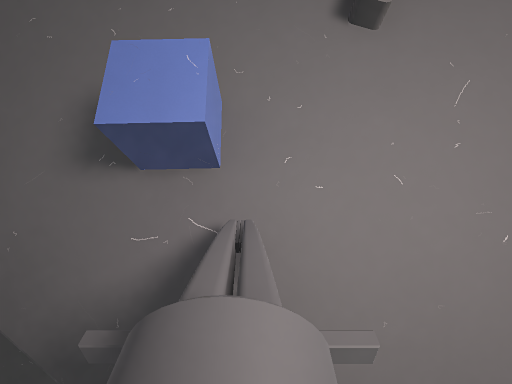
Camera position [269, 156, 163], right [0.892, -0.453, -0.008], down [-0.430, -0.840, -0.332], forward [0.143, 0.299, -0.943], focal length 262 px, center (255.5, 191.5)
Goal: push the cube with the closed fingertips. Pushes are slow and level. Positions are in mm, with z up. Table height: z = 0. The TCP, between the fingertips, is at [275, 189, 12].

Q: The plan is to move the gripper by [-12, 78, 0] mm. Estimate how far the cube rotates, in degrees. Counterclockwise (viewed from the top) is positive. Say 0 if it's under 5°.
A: 0

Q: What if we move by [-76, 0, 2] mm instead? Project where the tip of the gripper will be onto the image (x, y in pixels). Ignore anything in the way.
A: [113, 287]

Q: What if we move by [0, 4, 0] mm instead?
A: [237, 218]

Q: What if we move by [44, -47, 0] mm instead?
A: [349, 264]

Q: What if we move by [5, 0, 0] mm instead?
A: [248, 221]
